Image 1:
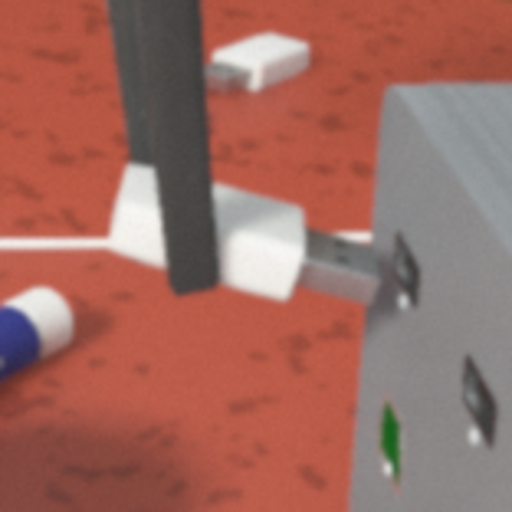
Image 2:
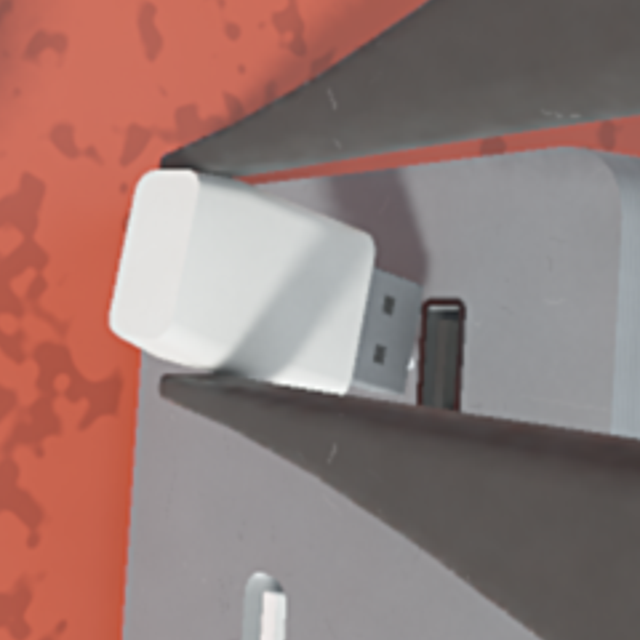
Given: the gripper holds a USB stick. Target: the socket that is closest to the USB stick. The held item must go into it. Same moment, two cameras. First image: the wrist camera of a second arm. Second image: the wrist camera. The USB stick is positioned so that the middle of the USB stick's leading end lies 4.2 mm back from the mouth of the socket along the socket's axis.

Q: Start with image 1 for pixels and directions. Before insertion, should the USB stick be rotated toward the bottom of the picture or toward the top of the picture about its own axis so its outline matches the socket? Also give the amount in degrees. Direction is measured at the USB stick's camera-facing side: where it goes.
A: 1 degree up
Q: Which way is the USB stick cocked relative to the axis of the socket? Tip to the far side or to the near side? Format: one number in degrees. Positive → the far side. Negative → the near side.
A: -1
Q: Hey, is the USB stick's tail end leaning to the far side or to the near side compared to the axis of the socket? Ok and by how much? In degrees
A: 1 degree to the far side
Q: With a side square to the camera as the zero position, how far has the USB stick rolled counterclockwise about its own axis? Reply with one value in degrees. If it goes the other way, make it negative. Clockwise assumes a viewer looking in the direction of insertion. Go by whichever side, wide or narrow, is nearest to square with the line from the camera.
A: -23
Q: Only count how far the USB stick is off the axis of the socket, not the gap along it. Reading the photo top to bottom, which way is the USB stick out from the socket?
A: Toward the bottom
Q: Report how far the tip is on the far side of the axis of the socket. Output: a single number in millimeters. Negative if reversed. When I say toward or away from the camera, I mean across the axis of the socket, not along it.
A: 3
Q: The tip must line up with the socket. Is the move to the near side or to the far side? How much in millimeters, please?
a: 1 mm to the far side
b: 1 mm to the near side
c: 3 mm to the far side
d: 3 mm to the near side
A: d
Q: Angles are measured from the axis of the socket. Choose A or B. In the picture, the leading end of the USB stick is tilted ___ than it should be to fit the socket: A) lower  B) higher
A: A
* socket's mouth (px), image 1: (406, 269)
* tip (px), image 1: (373, 275)
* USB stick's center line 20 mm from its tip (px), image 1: (242, 239)
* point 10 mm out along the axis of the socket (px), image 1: (339, 271)
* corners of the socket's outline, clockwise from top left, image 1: (398, 237), (418, 272), (415, 303), (395, 266)
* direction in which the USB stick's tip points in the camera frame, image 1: [0.95, 0.27, 0.18]
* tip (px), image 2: (397, 339)
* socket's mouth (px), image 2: (440, 364)
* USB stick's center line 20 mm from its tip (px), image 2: (280, 298)
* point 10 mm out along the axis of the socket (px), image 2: (365, 357)
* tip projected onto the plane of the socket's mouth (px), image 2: (428, 342)
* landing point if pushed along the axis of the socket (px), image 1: (401, 274)
